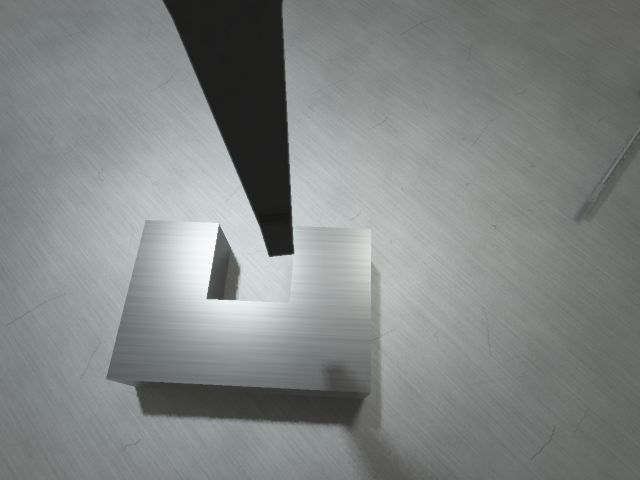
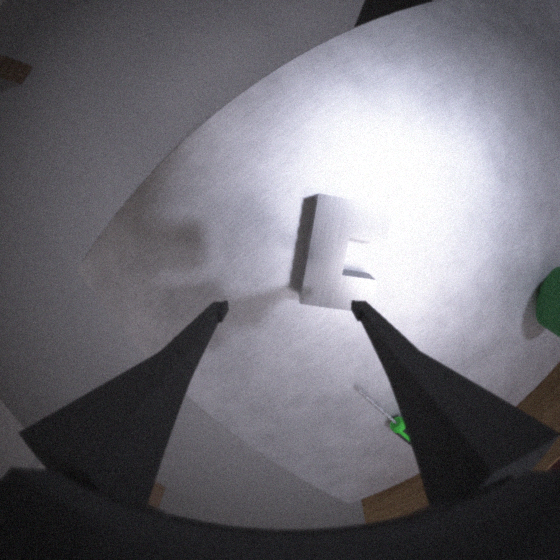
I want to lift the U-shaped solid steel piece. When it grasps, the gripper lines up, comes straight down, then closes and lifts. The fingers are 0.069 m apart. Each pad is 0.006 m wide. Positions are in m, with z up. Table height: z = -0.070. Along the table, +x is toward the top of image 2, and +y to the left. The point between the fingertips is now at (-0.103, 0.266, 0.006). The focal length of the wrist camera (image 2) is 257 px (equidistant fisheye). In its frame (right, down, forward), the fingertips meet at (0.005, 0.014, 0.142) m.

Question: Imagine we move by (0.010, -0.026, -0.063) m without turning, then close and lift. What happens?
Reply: It's held firmly, and lifts cleanly.

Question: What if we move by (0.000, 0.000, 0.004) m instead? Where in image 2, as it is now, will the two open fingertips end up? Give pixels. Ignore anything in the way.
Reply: (227, 308) and (352, 307)

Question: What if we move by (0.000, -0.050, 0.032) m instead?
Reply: (324, 335) and (454, 327)

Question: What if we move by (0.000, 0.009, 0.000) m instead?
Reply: (213, 304) and (334, 304)

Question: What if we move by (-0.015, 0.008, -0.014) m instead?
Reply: (222, 317) and (330, 317)

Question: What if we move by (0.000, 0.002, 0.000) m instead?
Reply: (224, 305) and (347, 304)

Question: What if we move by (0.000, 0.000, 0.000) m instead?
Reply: (228, 305) and (350, 304)

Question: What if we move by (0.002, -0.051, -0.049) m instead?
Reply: (311, 278) and (398, 277)

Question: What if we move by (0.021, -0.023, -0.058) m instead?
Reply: (274, 249) and (364, 249)
